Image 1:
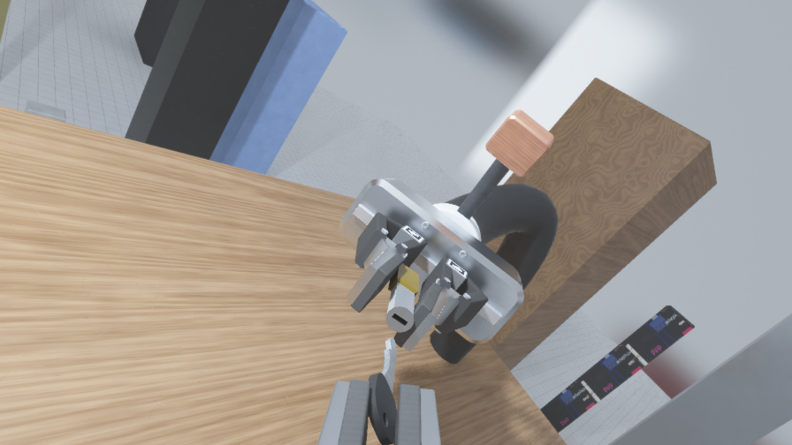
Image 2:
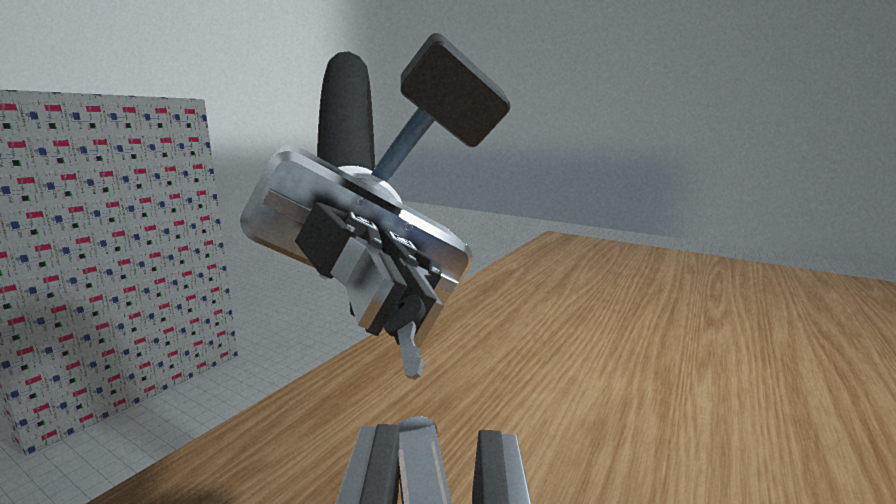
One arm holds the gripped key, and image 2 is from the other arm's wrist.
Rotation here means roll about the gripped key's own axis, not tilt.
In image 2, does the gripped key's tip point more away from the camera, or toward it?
toward

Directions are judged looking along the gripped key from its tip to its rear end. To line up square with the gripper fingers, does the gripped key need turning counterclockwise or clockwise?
counterclockwise

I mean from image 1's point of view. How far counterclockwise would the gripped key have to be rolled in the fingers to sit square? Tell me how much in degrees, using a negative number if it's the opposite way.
-25.1
